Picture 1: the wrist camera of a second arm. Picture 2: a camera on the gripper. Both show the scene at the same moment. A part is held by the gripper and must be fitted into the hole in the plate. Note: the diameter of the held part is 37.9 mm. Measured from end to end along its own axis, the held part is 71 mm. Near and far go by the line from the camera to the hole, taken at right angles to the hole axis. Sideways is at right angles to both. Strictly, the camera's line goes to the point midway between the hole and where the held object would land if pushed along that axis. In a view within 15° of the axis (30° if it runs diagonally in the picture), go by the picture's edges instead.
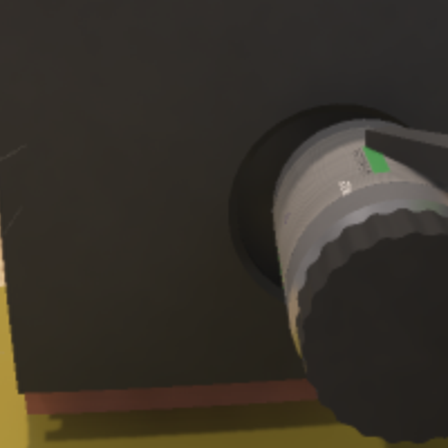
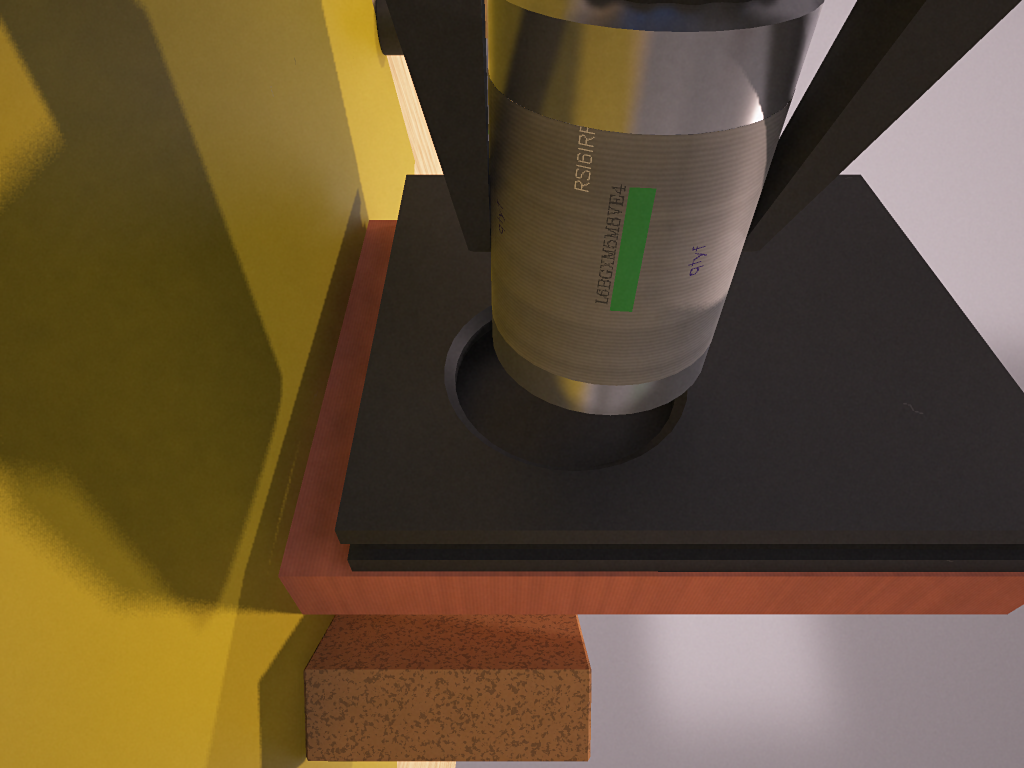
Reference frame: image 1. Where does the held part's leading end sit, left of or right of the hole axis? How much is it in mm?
Right, 5.2 mm
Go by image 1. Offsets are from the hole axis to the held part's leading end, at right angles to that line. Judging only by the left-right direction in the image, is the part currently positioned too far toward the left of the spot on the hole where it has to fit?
No
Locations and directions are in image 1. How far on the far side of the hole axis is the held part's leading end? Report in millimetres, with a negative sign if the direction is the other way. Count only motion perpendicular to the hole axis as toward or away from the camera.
-2.8
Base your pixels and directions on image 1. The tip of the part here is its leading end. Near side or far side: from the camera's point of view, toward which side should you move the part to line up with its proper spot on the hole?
Far side
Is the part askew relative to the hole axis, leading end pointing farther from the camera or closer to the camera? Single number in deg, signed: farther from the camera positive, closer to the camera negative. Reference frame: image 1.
1
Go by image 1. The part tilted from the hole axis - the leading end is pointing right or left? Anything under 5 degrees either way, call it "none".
none
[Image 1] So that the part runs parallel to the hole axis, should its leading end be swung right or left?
Left
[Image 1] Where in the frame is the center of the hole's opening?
[338, 211]
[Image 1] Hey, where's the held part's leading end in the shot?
[362, 205]
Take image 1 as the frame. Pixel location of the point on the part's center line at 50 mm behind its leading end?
[397, 292]
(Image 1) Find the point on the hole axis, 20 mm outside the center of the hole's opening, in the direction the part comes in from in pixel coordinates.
[352, 241]
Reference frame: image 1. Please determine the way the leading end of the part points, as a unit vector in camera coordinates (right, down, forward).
[-0.20, -0.24, 0.95]
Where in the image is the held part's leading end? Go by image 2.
[596, 342]
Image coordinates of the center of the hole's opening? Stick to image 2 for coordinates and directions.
[565, 368]
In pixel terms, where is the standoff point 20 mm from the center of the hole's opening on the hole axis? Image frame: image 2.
[573, 291]
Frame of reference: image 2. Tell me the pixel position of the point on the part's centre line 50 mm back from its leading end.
[640, 46]
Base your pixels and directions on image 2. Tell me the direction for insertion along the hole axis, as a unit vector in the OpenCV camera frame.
[0.00, 0.67, 0.74]
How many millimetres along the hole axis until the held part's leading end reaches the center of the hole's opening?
10.9 mm
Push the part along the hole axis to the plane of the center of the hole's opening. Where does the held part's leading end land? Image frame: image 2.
[590, 382]
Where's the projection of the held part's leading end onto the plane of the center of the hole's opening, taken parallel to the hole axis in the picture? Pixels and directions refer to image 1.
[355, 190]
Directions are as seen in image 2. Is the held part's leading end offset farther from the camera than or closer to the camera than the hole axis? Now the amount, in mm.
Closer, 2.8 mm
